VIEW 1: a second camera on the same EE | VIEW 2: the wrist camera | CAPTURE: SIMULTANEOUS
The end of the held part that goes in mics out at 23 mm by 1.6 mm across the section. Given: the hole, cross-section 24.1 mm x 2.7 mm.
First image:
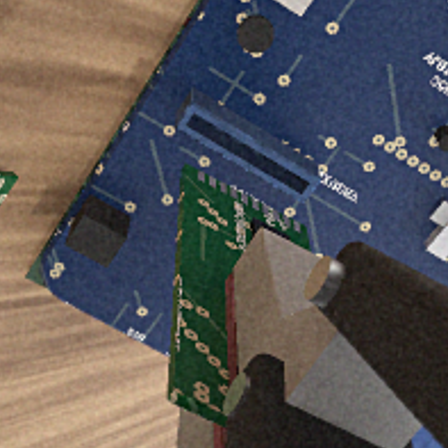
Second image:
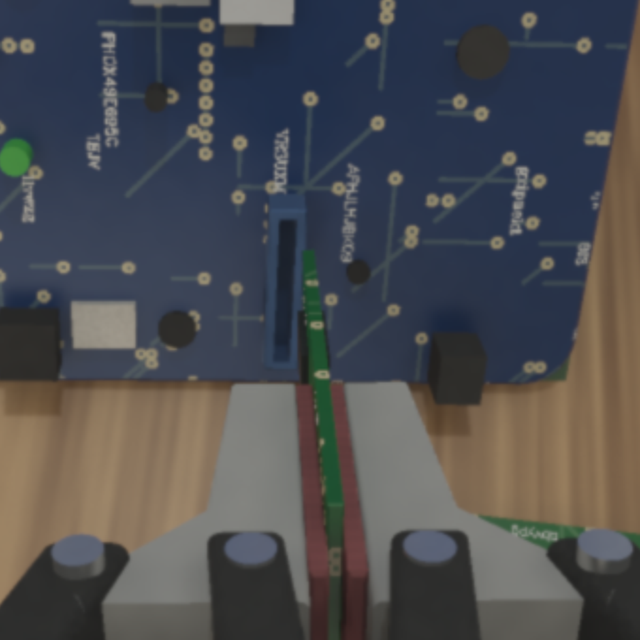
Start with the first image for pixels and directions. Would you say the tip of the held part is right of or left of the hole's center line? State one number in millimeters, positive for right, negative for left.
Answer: -0.9
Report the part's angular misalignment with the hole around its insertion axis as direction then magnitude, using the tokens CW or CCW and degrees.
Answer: CCW 3
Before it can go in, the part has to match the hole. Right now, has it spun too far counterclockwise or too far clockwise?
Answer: counterclockwise
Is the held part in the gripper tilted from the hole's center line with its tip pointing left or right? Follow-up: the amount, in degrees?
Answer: 1° left
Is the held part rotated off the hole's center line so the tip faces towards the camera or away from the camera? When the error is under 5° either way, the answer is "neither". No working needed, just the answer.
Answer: neither
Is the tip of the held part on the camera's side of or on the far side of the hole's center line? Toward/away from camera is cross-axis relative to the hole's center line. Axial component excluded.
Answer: Far side
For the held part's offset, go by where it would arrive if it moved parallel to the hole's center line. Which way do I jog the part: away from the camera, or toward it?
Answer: toward
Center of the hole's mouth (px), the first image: [248, 154]
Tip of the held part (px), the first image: [244, 198]
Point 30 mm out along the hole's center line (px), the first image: [251, 238]
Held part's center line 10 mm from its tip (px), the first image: [246, 225]
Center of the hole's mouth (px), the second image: [284, 293]
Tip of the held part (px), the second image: [307, 323]
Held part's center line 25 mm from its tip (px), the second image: [315, 410]
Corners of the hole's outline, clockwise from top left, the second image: [279, 219], [297, 219], [290, 362], [273, 362]
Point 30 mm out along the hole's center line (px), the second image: [298, 389]
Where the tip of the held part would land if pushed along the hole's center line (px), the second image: [301, 289]
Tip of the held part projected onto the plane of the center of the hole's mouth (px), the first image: [243, 168]
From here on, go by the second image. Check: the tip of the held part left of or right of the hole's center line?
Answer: Right
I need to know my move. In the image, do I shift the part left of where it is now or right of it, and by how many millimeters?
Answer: Left of it, 2.7 mm
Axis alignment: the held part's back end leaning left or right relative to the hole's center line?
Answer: Left
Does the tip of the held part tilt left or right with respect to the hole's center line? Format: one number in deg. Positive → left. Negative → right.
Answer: -2
